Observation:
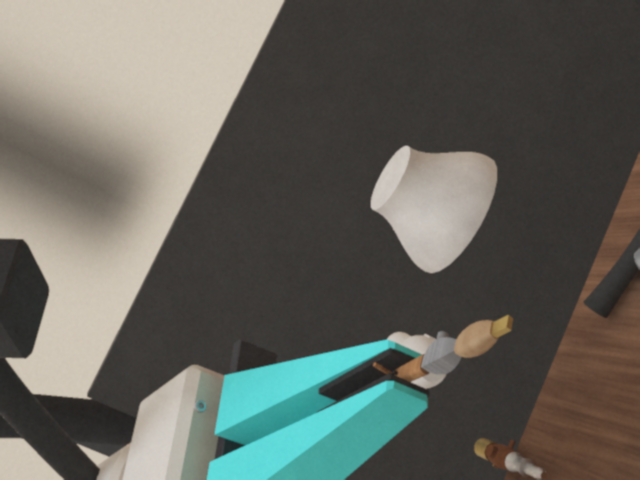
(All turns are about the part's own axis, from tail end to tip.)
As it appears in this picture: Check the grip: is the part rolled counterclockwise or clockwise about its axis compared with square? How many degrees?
Clockwise, 11°
